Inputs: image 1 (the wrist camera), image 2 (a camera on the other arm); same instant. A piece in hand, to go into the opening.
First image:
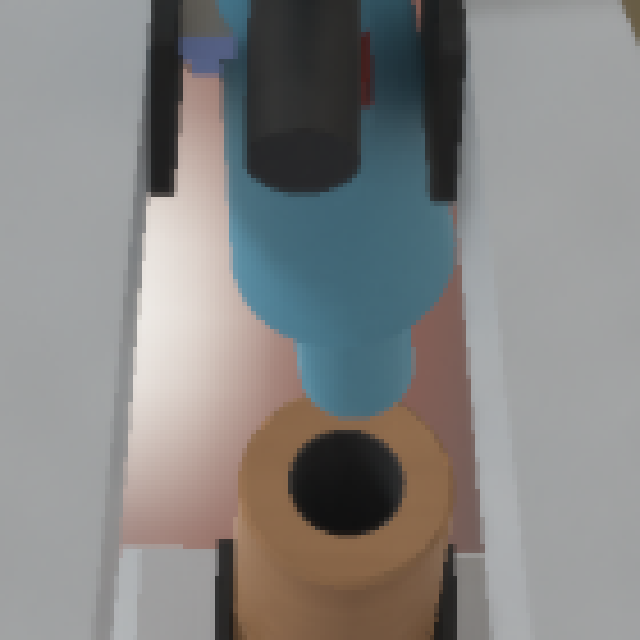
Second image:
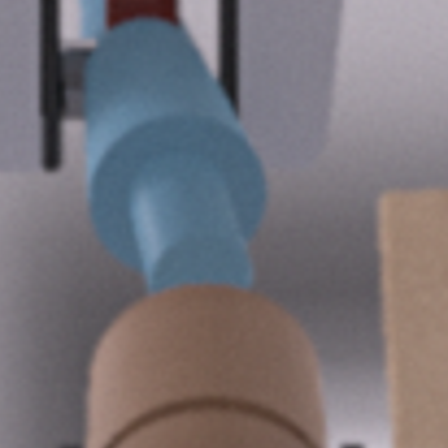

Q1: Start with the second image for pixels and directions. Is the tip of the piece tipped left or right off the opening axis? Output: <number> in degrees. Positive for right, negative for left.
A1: +5.9
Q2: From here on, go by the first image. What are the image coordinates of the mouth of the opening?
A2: (346, 482)
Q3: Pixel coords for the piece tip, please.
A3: (356, 370)
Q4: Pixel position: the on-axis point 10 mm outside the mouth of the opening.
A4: (353, 407)
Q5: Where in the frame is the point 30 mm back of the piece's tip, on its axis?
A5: (324, 84)
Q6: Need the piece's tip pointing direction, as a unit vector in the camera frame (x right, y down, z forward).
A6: [0.06, 0.64, 0.76]
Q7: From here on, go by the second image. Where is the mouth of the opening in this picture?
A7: (205, 382)
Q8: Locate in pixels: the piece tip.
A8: (201, 280)
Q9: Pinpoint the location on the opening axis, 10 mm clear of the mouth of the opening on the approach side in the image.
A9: (202, 310)
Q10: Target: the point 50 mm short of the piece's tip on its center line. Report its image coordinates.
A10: (129, 24)
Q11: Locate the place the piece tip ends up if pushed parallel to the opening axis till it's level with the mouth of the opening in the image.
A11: (205, 382)
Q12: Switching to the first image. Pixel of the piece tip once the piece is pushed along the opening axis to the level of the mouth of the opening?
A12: (346, 482)
